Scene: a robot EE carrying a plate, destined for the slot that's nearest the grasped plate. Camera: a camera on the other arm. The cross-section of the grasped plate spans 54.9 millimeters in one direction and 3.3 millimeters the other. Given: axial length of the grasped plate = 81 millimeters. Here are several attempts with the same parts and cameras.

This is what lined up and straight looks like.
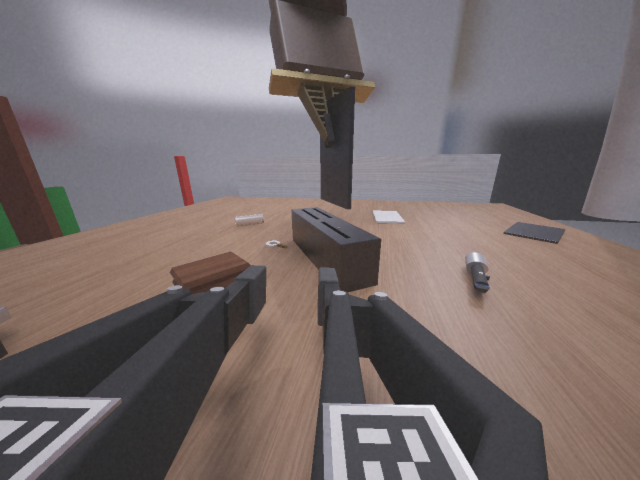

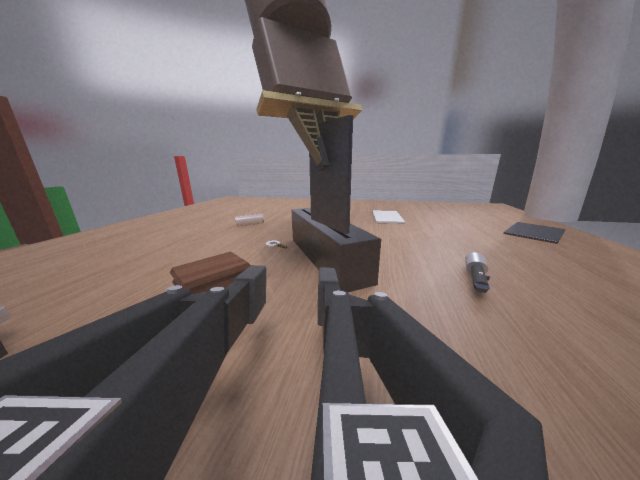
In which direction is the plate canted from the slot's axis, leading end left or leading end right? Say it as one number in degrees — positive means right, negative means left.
0.0

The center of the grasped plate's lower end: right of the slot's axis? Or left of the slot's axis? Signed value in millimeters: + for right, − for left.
-5.2

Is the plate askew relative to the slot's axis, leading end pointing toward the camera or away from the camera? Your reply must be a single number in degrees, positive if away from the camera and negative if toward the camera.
0.0

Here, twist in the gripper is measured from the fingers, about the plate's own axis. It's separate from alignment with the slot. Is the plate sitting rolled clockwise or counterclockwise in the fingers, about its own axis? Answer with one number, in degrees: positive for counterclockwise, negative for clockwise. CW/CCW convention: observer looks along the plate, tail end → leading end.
0.0

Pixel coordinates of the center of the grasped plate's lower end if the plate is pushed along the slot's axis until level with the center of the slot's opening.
(328, 231)

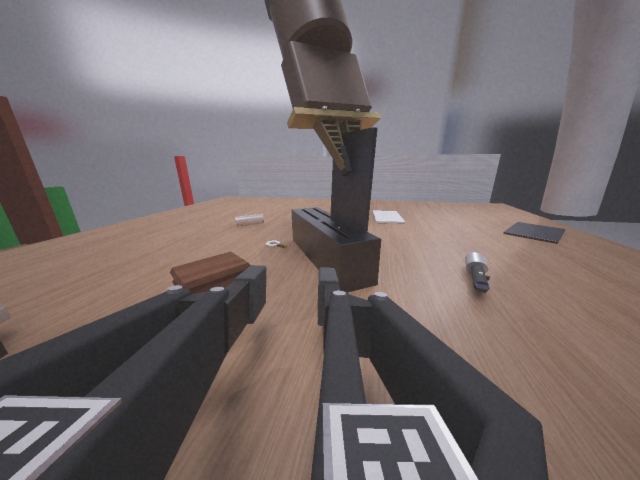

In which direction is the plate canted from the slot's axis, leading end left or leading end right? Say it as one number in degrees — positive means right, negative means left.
-2.1

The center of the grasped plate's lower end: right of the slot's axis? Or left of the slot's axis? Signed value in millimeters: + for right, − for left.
+12.0

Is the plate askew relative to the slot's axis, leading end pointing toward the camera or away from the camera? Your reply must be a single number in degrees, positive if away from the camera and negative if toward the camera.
-1.3

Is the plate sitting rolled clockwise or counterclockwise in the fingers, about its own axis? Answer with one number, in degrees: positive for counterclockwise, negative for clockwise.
0.0

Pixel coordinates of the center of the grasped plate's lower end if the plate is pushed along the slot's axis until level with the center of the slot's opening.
(346, 226)
